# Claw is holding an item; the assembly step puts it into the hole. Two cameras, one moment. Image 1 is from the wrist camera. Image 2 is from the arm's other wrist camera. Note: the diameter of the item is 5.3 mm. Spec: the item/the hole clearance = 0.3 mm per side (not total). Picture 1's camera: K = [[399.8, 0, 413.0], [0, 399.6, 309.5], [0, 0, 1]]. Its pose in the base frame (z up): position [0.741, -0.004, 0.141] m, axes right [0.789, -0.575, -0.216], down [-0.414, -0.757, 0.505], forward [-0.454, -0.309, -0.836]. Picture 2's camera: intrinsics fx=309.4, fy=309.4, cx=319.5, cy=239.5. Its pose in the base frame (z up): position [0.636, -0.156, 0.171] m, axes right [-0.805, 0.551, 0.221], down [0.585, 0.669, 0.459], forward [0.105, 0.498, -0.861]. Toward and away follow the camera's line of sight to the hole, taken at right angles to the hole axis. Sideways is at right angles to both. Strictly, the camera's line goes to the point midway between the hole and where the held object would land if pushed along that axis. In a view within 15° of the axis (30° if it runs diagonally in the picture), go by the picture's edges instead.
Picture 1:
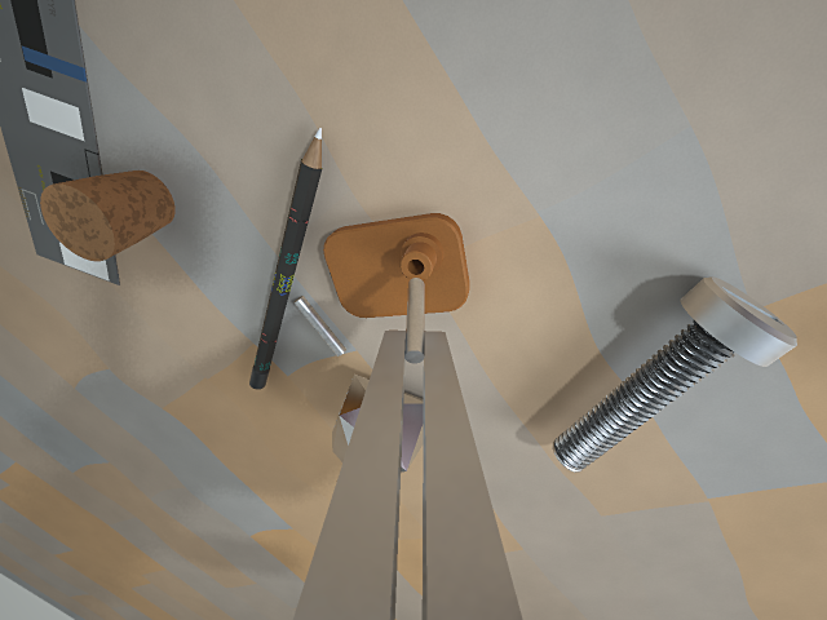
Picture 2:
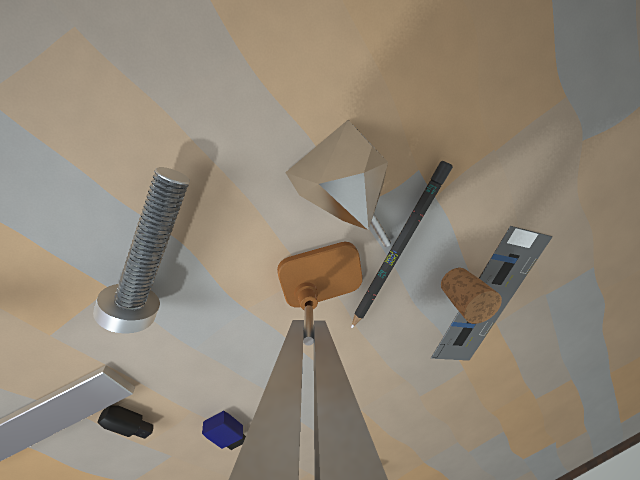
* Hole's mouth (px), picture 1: (415, 267)
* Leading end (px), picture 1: (416, 284)
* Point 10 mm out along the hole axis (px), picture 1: (409, 280)
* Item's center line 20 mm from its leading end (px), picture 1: (415, 326)
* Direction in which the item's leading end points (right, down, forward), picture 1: [0.02, -0.66, 0.75]
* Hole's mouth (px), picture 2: (309, 304)
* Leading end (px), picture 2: (308, 309)
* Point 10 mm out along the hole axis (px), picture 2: (312, 314)
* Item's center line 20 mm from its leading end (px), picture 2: (308, 328)
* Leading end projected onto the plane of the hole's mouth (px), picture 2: (306, 301)
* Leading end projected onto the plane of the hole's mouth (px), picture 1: (420, 274)

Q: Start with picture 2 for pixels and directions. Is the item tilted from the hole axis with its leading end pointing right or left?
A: Right

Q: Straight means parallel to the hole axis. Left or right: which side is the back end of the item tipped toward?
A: Left

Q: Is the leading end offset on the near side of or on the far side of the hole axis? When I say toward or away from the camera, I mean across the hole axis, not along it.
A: Near side

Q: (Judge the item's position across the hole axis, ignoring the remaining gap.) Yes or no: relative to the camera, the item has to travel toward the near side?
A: No

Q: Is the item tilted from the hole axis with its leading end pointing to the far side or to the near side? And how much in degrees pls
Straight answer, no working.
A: 13 degrees to the far side

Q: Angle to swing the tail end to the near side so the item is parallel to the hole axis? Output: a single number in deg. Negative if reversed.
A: -13
